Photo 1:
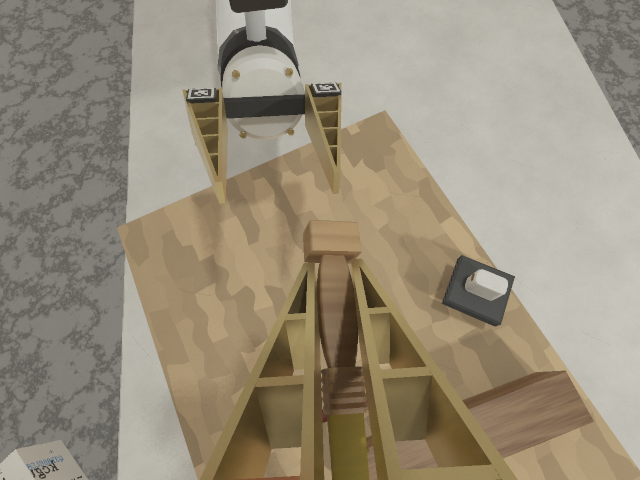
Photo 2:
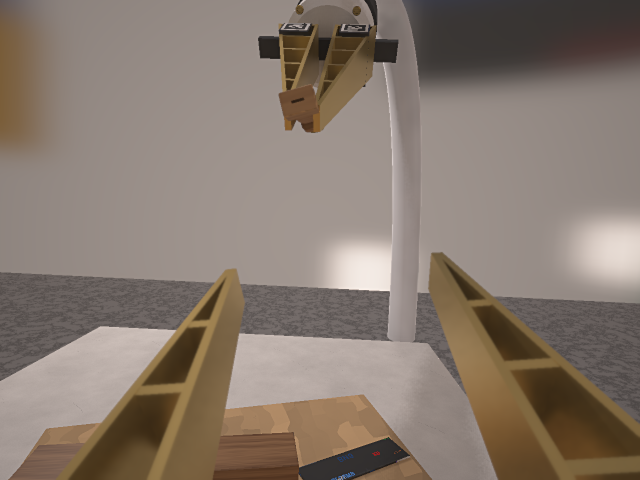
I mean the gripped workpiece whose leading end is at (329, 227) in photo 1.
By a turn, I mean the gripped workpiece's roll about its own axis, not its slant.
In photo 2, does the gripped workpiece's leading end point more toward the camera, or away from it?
Toward
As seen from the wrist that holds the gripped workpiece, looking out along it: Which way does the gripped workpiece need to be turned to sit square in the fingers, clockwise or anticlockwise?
Anticlockwise
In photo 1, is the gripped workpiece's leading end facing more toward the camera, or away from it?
Away
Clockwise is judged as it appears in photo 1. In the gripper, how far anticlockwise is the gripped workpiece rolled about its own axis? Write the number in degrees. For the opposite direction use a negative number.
-17
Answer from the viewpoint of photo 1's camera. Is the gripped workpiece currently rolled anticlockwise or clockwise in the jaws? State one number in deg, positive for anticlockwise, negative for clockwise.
-17
